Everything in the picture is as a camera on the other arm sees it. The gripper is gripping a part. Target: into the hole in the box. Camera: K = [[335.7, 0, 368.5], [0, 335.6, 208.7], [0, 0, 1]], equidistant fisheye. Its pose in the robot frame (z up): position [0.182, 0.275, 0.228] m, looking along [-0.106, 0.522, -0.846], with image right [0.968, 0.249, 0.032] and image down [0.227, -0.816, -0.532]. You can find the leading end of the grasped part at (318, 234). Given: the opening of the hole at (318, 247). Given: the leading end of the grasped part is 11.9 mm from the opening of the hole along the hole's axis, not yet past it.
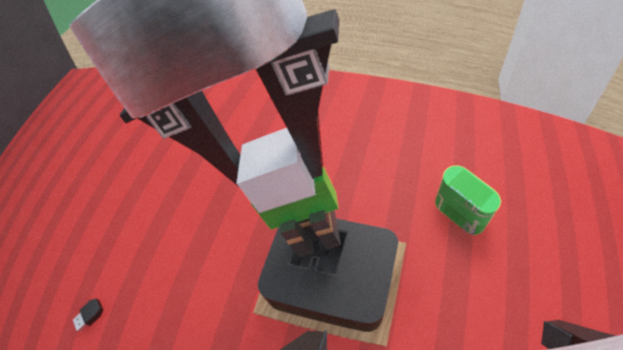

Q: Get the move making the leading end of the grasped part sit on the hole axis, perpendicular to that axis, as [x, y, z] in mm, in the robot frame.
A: [0.0, -3.3, 0.0]

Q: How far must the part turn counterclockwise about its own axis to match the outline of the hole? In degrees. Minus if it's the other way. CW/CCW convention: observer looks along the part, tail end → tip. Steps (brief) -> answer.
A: Across its tip, its midline runs from (299, 240) to (337, 229)
Matched to the hole, that would run from (300, 233) to (336, 236)
So it's rolled about 24° counterclockwise
Answer: -24

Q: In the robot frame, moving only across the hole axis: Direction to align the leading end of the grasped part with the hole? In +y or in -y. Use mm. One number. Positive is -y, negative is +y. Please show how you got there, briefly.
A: Move right ≈ -1.6 mm, along [0.87, 0.50, 0.00]
Move away from the camera ≈ -2.9 mm, along [-0.50, 0.87, 0.00]
y: -1.6 × 0.5 + -2.9 × 0.87 = -3.3 mm
Answer: 3.3

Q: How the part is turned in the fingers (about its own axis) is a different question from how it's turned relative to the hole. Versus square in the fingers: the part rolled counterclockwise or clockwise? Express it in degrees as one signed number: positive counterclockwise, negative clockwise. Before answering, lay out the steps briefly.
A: Across its tip, its midline runs from (299, 240) to (337, 229)
Square in the fingers, that would run from (299, 238) to (337, 231)
So it's rolled about 8° counterclockwise
Answer: 8

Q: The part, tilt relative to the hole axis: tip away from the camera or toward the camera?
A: Toward

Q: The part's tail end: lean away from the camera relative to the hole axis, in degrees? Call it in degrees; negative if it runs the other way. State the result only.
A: 10

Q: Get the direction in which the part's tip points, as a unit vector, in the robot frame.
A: [0.28, -0.03, -0.96]

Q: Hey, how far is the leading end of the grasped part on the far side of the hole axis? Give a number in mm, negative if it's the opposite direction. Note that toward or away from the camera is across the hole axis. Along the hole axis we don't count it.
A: 2.9

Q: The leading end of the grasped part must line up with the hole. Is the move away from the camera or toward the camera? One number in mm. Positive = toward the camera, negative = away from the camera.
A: 2.9

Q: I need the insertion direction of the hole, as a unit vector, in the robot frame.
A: [0.00, 0.00, -1.00]
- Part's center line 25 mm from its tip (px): (303, 210)
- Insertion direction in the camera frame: [-0.03, 0.53, 0.85]
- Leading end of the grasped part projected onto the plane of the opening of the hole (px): (320, 243)
